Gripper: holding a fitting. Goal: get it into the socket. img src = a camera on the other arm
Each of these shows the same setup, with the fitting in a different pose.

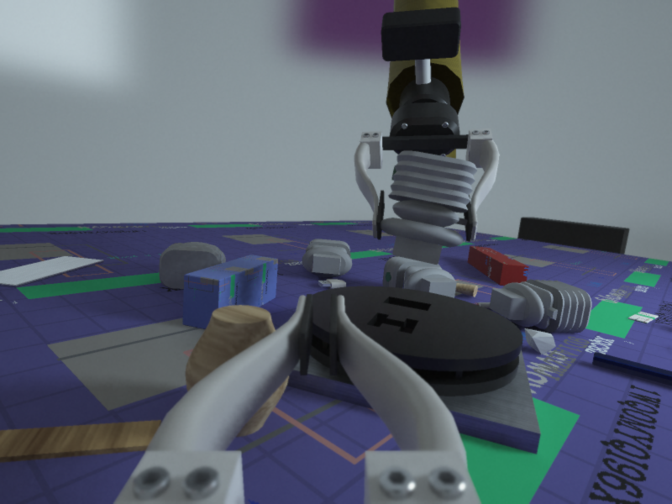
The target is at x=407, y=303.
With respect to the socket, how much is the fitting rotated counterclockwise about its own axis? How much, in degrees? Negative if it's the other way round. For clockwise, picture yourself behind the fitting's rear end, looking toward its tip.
9
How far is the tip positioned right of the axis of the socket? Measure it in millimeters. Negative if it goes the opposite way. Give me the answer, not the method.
0.9
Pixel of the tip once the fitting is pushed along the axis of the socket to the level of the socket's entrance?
x=408, y=304

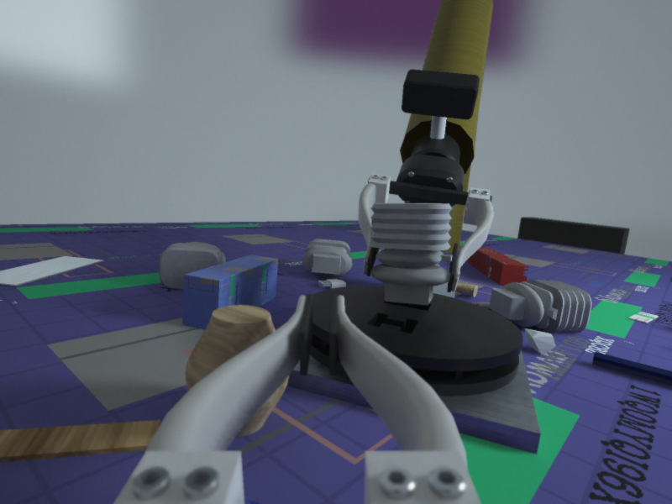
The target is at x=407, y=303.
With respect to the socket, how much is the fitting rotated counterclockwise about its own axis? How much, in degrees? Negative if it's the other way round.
-1
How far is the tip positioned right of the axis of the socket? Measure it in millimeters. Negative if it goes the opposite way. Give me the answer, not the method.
0.7
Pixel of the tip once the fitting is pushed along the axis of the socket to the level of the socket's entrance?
x=408, y=302

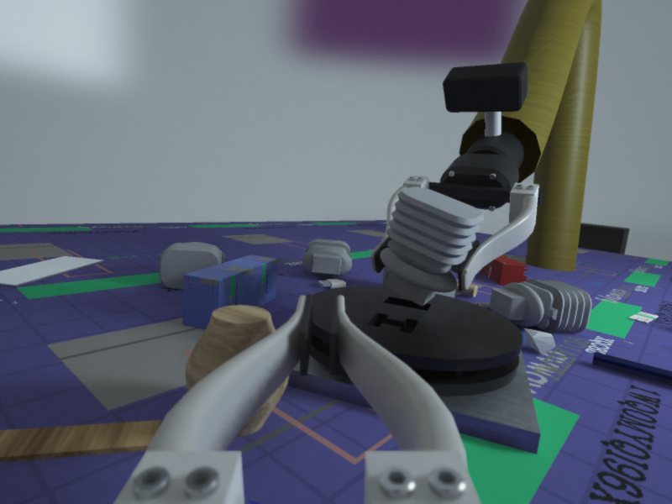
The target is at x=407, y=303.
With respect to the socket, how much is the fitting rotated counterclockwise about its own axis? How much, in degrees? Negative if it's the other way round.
-14
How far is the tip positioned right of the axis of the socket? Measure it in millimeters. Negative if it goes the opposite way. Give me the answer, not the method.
0.0
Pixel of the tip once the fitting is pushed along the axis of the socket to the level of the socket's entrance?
x=407, y=303

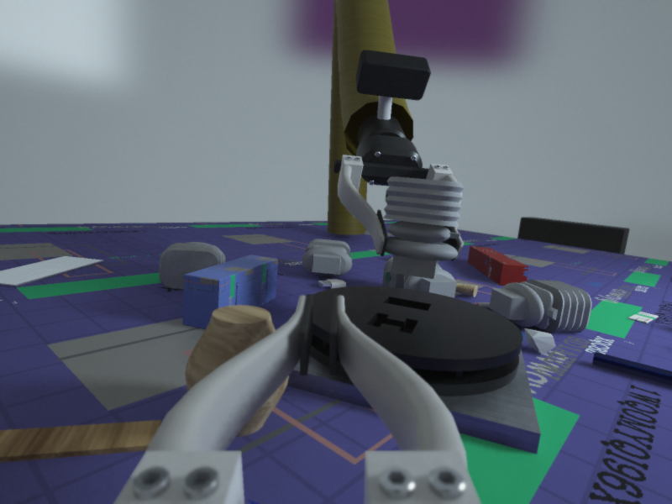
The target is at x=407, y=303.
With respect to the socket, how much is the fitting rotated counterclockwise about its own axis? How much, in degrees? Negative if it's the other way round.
2
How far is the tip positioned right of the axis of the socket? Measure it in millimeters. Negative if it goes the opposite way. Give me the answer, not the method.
1.9
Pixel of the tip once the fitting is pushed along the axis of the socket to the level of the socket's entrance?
x=411, y=297

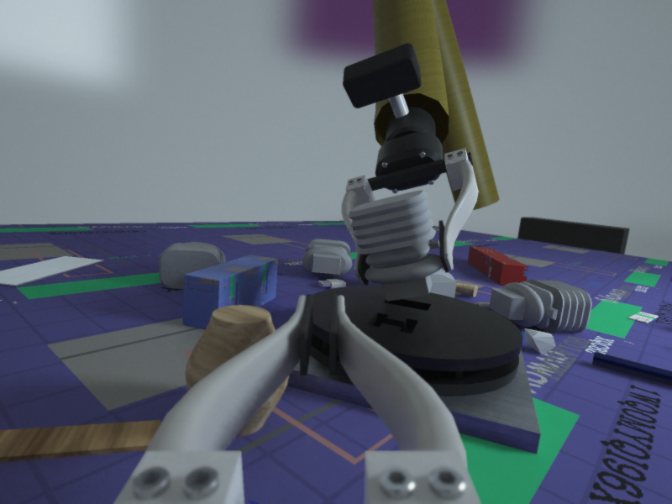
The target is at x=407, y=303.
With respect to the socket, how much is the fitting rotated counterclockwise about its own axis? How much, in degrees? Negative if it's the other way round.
0
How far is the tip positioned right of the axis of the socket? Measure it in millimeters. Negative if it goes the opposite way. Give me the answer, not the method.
0.6
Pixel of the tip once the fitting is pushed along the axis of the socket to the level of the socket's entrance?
x=408, y=301

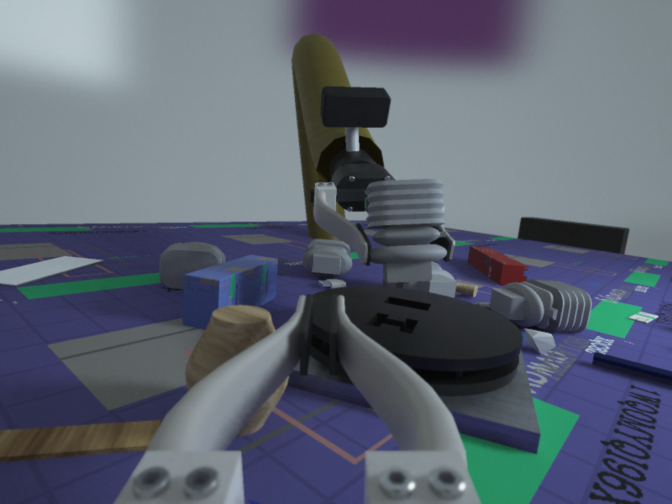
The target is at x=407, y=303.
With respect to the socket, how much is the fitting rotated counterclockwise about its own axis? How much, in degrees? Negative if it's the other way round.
21
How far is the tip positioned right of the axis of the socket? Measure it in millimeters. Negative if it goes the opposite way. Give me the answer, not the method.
-2.2
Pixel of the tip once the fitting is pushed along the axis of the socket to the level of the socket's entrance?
x=404, y=302

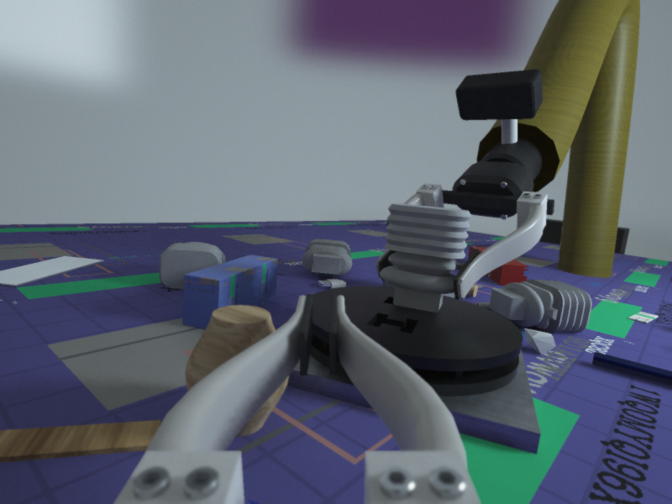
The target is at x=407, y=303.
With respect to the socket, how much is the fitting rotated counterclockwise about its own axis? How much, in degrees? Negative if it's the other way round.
-1
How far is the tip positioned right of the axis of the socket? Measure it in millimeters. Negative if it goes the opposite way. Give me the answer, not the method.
7.1
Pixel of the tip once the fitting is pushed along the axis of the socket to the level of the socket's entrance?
x=417, y=305

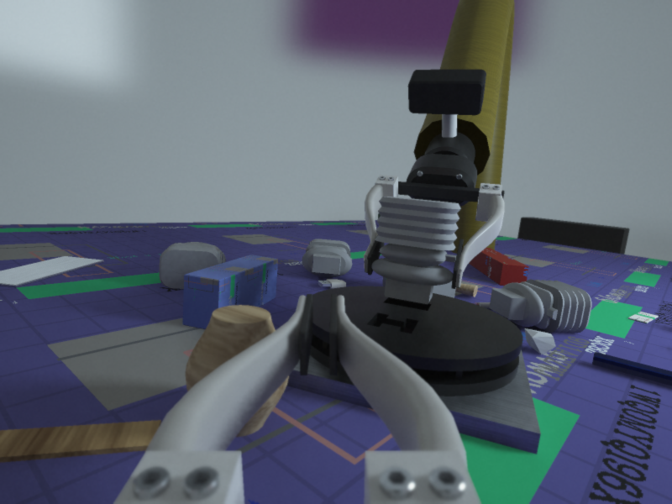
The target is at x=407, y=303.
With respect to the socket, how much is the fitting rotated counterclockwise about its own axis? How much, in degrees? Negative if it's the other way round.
0
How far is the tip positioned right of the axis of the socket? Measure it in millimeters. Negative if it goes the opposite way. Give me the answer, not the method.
0.0
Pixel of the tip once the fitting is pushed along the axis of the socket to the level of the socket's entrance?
x=407, y=303
